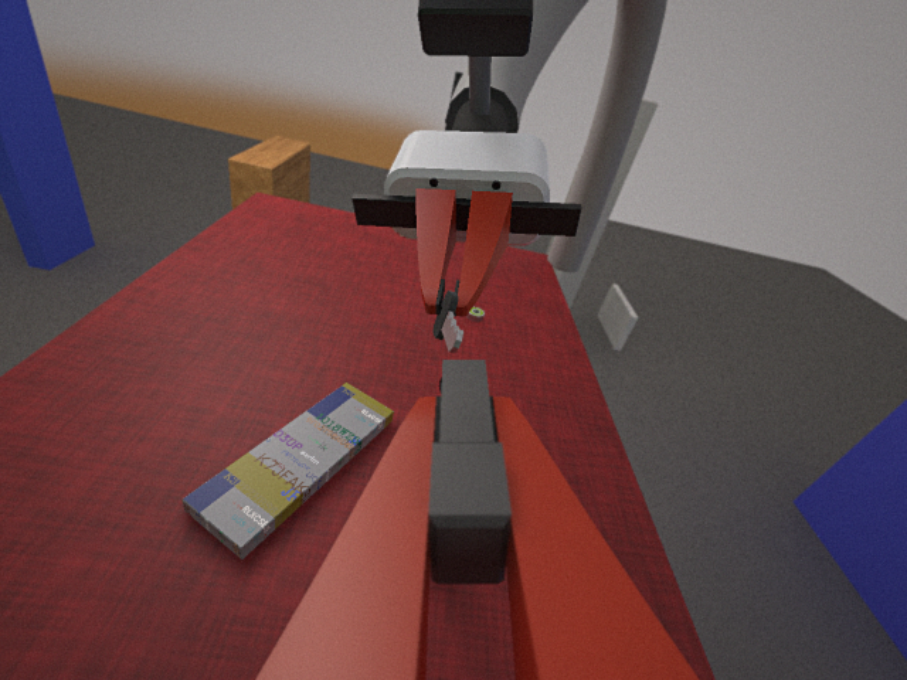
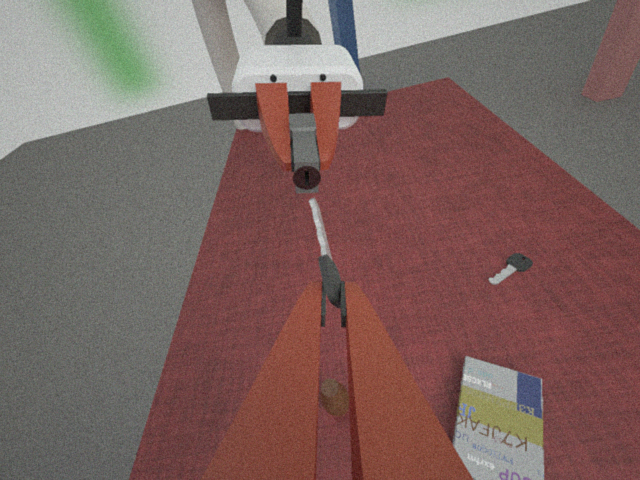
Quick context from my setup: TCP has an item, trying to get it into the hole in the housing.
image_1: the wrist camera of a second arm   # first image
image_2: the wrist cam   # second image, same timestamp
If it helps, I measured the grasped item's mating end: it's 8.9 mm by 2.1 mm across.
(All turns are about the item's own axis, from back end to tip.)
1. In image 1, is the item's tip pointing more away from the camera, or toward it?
toward

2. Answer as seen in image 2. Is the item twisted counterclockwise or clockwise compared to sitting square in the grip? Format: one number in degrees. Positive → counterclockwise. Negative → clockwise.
19
